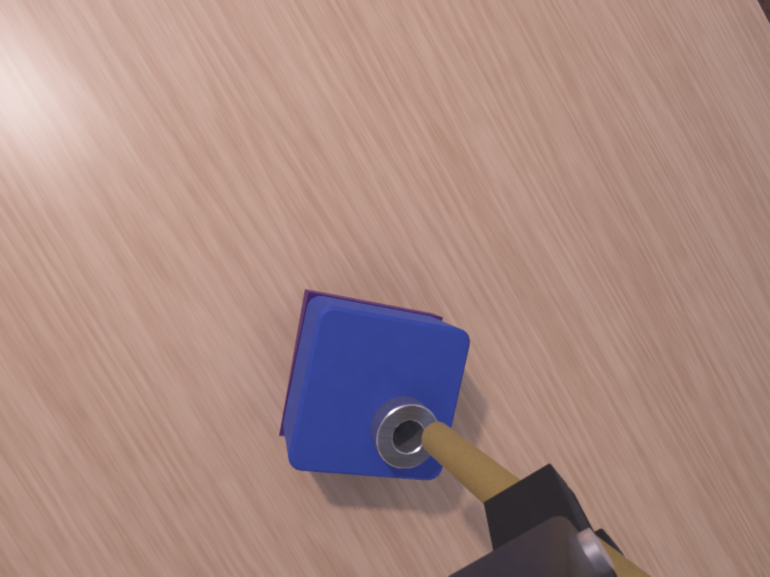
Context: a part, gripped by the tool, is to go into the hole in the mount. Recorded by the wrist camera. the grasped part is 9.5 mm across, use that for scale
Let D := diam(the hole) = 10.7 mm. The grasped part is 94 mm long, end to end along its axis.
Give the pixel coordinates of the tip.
[436, 437]
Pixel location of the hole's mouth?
[408, 437]
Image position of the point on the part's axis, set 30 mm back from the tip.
[492, 484]
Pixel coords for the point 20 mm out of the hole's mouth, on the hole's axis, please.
[432, 466]
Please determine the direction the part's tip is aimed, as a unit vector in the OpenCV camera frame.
[-0.34, -0.07, 0.94]
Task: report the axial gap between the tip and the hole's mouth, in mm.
11.5 mm
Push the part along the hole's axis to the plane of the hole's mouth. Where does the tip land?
[422, 423]
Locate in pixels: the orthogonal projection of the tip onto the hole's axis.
[421, 452]
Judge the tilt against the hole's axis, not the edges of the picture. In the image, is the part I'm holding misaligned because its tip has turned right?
No
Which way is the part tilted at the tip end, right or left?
Left
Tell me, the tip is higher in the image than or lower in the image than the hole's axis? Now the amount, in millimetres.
higher, 4.1 mm
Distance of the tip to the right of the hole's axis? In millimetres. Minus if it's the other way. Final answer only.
4.6
